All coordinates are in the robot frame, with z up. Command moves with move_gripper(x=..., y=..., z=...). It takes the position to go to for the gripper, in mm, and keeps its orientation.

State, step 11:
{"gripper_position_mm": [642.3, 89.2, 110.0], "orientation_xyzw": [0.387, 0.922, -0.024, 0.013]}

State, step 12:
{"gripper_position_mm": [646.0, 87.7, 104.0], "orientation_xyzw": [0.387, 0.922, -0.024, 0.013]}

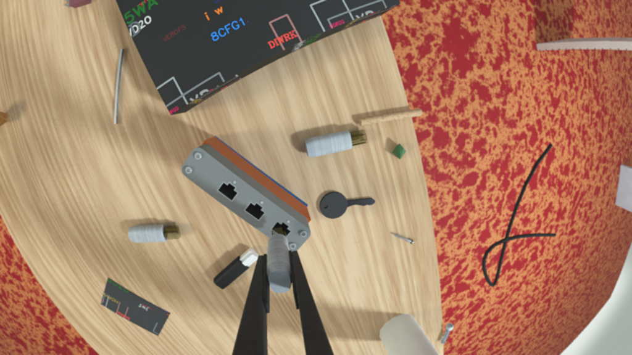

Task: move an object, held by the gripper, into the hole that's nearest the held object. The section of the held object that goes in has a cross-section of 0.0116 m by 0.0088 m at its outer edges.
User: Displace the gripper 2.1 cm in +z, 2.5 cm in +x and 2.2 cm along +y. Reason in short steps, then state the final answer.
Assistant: Now at [646.0, 87.7, 104.0]
Move by [25.0, 22.0, 21.0]
x: 646.0 + 25.0 = 671.0
y: 87.7 + 22.0 = 109.7
z: 104.0 + 21.0 = 125.0
Final answer: move_gripper(x=671.0, y=109.7, z=125.0)

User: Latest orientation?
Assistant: [0.387, 0.922, -0.024, 0.013]
